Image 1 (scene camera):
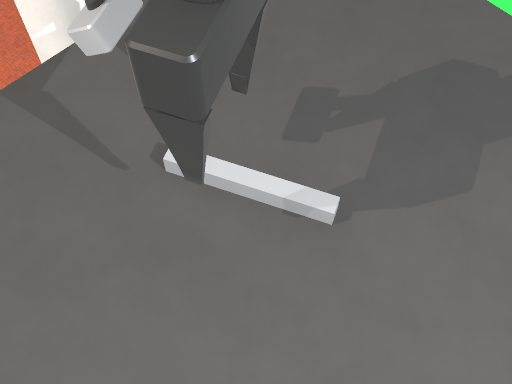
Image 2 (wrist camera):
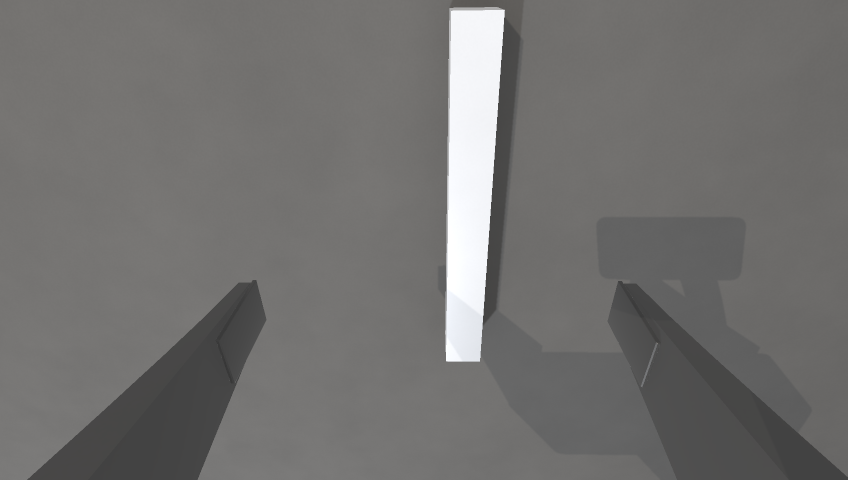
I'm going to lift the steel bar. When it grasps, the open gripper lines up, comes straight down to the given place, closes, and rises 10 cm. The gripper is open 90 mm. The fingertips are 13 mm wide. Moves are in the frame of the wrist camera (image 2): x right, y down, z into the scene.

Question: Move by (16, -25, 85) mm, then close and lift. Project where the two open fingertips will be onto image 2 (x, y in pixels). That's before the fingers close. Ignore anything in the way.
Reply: (368, 220) and (566, 220)

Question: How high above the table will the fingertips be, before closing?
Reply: 13 mm

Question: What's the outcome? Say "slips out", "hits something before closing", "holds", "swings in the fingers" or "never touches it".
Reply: holds
